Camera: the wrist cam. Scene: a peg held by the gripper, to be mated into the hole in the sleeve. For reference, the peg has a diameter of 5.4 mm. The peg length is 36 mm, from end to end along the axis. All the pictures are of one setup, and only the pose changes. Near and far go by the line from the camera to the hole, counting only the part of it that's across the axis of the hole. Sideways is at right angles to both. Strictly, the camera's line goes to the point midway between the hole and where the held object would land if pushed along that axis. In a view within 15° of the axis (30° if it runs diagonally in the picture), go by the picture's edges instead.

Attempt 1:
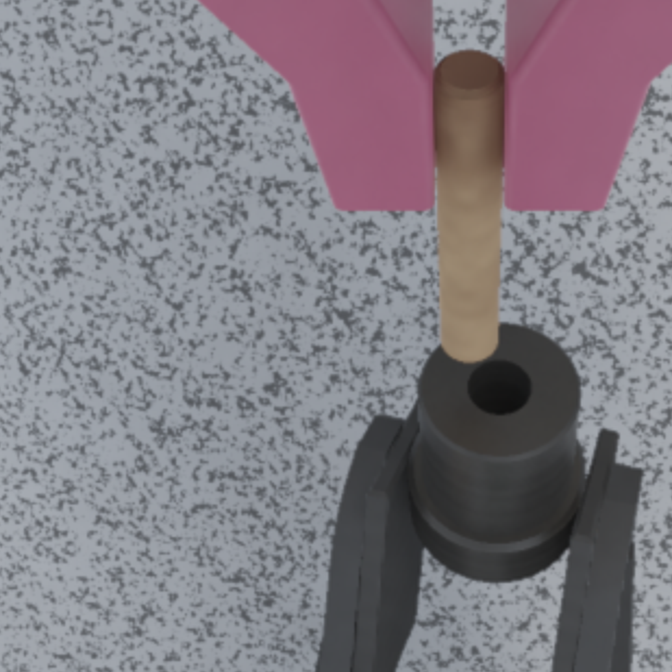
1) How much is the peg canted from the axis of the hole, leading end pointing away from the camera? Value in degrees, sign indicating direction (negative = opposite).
0
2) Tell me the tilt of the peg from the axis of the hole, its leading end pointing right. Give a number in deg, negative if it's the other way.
0
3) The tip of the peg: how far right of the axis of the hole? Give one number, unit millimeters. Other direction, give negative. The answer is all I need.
-3
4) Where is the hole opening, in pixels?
(499, 387)
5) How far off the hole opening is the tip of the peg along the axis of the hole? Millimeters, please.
7 mm

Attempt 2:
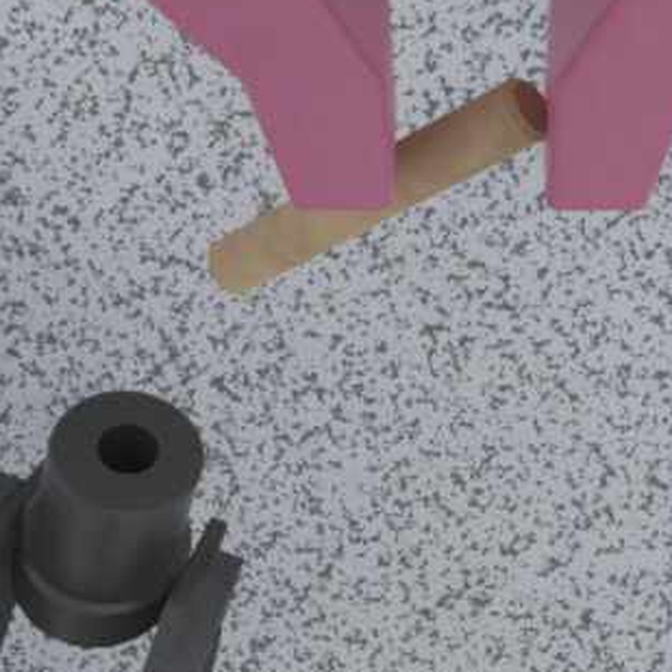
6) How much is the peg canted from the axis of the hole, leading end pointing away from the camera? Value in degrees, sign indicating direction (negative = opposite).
10
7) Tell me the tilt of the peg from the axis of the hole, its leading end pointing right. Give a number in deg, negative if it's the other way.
-31
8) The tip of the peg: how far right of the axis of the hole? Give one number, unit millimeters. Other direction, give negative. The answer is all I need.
5
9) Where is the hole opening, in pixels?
(128, 448)
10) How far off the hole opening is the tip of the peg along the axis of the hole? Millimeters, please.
30 mm

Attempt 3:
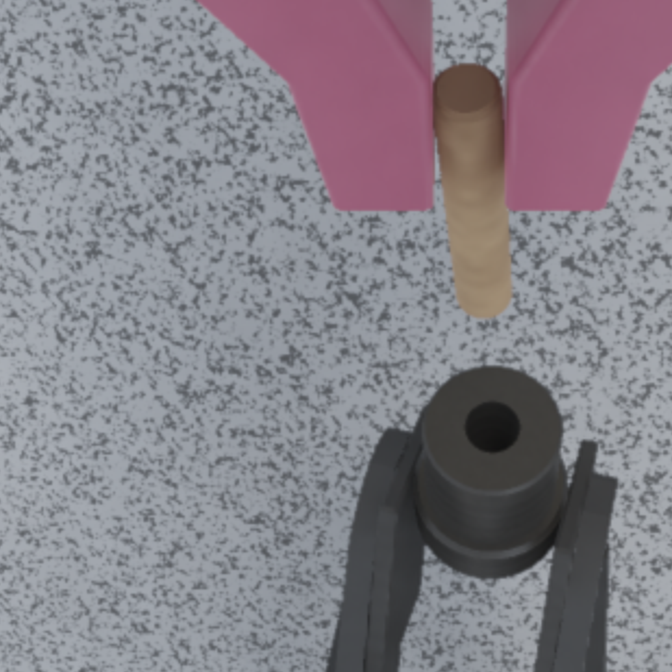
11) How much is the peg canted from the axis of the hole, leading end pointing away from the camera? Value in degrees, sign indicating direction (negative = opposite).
5
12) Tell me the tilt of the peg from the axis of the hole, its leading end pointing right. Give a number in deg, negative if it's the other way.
3
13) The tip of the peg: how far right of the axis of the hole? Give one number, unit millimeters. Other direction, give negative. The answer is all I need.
-1
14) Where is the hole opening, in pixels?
(492, 426)
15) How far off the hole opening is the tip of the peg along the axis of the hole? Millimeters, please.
28 mm

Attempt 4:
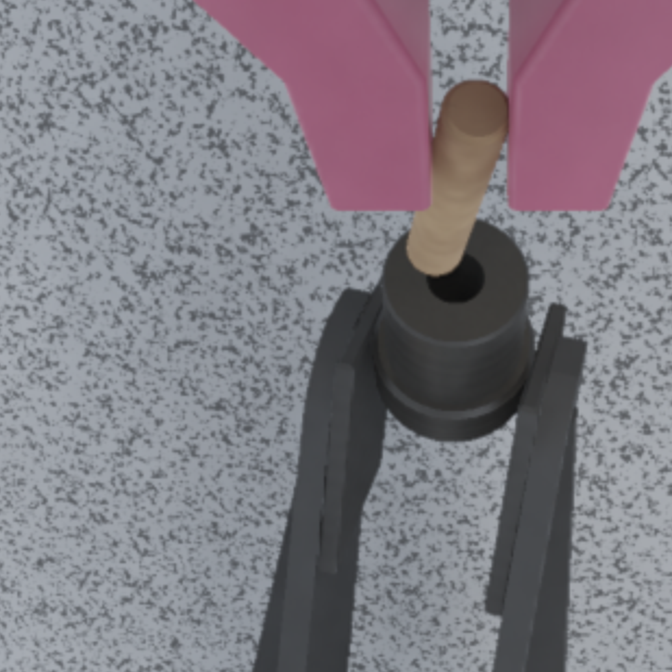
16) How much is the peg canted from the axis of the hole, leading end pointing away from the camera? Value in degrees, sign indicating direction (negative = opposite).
13
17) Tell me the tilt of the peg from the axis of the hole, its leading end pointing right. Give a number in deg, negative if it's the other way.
-5
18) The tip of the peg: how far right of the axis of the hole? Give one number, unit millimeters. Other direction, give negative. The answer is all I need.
-2
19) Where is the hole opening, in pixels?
(455, 277)
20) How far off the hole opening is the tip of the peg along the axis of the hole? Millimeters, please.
13 mm

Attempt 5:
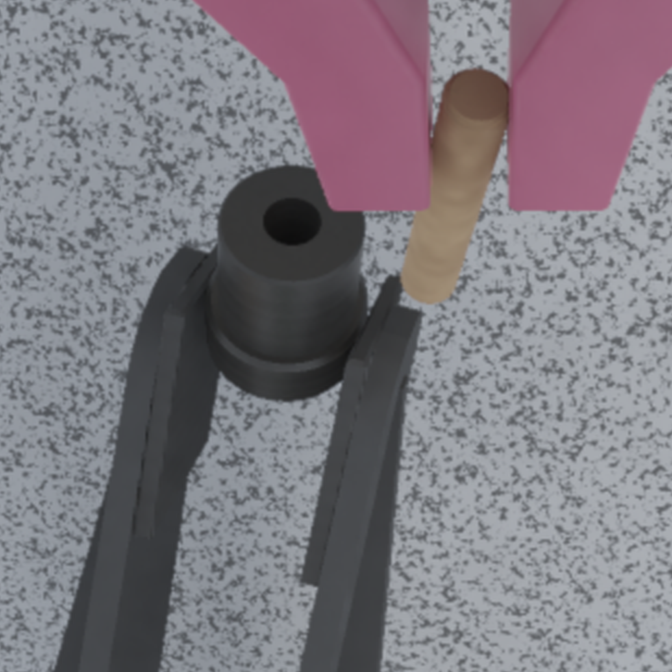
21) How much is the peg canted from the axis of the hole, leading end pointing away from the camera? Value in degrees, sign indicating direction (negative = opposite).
10
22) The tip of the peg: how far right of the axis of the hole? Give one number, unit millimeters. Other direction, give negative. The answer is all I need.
14
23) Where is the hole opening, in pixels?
(292, 221)
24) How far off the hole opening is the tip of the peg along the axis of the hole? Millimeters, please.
11 mm

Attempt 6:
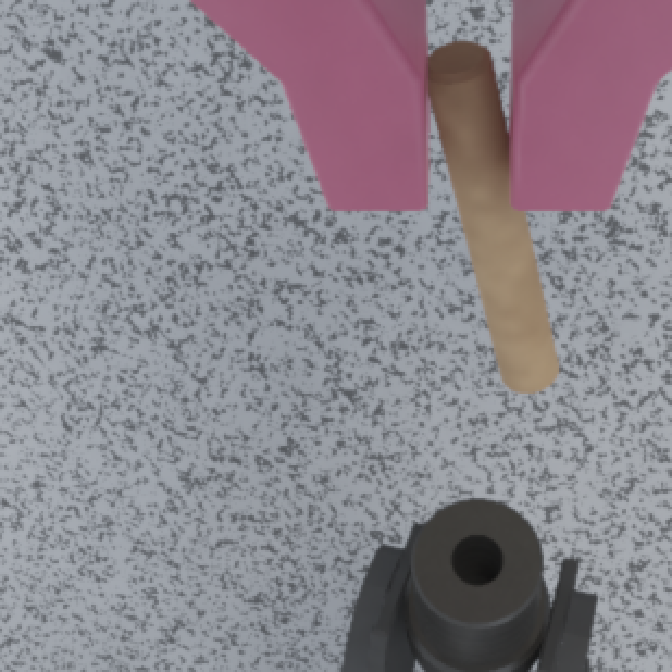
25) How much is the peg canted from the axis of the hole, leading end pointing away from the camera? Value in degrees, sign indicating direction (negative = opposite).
-14
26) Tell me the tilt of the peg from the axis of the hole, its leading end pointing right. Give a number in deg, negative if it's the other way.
12
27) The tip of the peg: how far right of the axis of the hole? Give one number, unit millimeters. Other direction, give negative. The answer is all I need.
5
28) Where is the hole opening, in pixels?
(477, 560)
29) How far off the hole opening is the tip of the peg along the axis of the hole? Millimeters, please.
48 mm

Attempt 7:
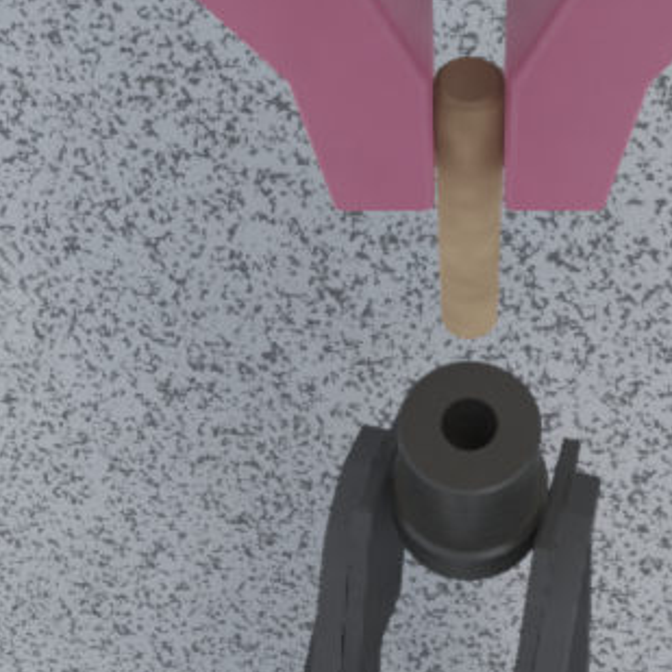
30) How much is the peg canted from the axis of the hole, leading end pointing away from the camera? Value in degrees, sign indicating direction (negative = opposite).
0
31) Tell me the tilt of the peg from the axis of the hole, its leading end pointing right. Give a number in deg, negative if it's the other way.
0
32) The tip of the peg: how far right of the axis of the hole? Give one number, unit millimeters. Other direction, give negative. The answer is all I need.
0
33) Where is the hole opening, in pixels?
(469, 424)
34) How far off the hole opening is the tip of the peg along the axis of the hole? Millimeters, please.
24 mm

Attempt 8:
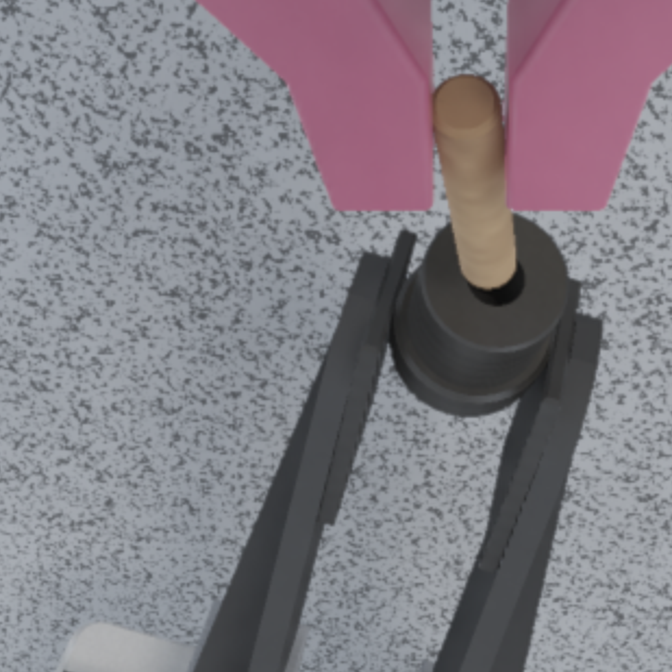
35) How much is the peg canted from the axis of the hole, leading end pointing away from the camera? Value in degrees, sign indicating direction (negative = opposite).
5
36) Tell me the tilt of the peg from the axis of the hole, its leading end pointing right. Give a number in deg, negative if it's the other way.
10
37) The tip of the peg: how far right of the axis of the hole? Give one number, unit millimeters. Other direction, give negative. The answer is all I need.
-1
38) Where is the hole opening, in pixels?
(496, 277)
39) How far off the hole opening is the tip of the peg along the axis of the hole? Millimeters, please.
11 mm
